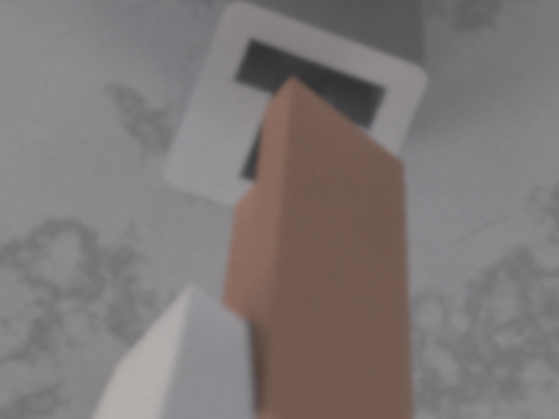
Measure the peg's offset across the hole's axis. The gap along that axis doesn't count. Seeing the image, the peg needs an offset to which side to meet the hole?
The left
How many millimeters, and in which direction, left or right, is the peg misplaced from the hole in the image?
1.5 mm, right
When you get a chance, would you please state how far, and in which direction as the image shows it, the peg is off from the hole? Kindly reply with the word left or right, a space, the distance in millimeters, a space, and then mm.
right 1.5 mm
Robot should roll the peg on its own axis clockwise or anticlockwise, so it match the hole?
anticlockwise
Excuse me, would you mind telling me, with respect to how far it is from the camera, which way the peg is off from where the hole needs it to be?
Too near the camera
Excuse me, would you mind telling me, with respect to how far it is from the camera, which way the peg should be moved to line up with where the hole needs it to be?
Farther from the camera
